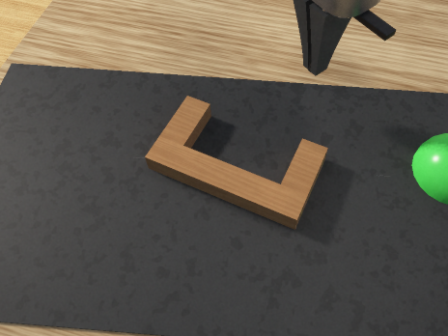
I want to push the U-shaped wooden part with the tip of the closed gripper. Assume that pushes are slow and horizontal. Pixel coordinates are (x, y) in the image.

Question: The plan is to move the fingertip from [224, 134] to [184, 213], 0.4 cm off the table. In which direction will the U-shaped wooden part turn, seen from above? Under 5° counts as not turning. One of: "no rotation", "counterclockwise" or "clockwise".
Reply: counterclockwise
